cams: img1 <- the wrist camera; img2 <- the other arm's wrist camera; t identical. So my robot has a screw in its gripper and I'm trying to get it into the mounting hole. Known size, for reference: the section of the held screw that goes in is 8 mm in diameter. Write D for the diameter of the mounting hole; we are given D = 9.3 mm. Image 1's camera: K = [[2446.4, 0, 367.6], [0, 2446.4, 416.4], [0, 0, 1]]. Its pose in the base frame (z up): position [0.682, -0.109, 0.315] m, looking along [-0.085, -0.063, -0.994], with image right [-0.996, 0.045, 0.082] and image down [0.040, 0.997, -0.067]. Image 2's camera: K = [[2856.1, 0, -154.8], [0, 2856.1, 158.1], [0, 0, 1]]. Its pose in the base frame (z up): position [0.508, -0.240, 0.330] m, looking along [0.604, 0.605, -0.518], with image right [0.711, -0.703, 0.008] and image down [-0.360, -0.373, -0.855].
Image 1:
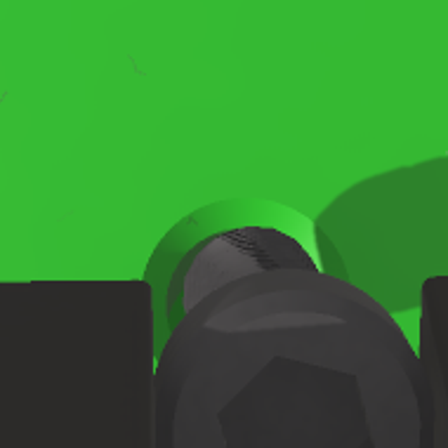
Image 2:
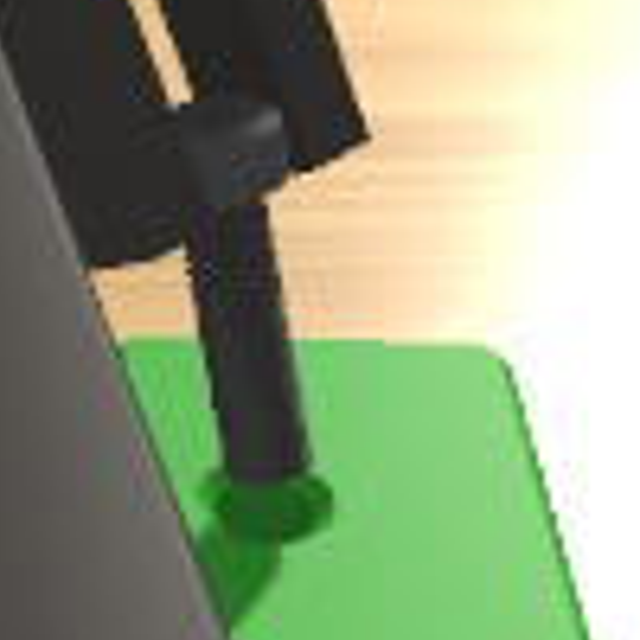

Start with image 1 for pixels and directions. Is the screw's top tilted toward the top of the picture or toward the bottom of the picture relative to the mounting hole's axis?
Down
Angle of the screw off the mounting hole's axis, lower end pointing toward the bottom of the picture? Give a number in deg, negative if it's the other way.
-17
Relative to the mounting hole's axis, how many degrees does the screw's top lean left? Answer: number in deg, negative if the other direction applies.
-1
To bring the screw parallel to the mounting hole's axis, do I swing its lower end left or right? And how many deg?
Right, 1°
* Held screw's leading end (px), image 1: (252, 293)
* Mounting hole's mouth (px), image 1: (246, 303)
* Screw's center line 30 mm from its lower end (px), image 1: (292, 418)
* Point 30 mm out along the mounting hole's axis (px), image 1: (267, 229)
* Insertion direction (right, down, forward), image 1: [-0.08, 0.07, 0.99]
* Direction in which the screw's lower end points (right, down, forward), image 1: [-0.10, -0.23, 0.97]
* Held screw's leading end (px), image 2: (269, 467)
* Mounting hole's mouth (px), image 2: (266, 499)
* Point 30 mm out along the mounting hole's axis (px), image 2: (296, 212)
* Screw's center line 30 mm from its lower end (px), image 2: (211, 150)
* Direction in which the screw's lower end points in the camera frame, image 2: [0.21, 0.92, 0.32]
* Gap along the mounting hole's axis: 3.8 mm
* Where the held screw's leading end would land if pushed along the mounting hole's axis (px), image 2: (265, 501)
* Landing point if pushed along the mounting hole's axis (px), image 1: (250, 301)
